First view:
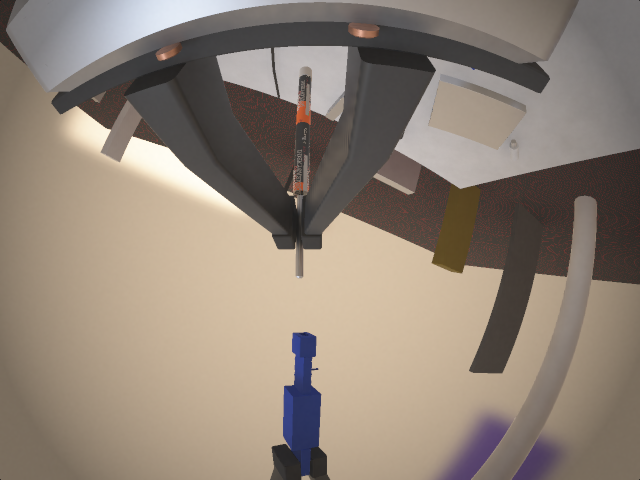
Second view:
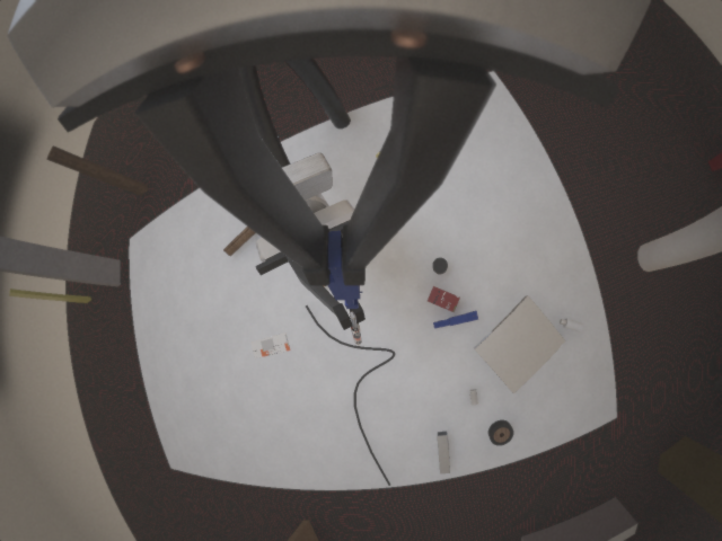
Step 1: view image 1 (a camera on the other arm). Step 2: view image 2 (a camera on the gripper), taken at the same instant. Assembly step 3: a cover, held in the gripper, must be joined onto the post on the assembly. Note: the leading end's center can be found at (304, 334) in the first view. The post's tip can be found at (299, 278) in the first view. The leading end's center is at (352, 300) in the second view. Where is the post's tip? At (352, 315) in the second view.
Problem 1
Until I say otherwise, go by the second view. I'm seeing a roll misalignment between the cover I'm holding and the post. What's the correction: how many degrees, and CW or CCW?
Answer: 25° CCW

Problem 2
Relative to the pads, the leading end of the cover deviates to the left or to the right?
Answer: right

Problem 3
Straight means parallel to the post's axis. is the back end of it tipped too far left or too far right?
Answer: left

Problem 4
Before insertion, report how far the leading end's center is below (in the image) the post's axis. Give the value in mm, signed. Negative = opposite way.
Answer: -3.5

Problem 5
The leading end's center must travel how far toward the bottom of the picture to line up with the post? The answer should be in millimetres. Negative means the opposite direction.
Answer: 3.5

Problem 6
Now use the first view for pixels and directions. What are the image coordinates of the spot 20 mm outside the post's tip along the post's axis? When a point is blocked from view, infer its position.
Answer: (299, 319)

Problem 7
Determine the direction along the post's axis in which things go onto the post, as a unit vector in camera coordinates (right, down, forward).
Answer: [0.00, -0.98, 0.20]

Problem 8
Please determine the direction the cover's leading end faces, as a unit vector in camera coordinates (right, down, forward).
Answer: [0.05, -0.98, 0.19]

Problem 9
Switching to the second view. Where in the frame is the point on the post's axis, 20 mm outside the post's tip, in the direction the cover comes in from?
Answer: (351, 308)

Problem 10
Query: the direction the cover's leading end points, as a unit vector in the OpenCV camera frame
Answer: [0.06, 0.36, 0.93]

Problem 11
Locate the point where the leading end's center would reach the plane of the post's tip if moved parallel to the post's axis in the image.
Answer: (353, 310)

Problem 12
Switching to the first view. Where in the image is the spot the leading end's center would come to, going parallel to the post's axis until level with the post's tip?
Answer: (304, 278)

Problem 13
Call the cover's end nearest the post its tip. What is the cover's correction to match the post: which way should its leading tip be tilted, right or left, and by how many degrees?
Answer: Left, 3 degrees

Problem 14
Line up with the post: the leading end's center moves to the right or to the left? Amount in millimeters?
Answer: 2.3 mm left
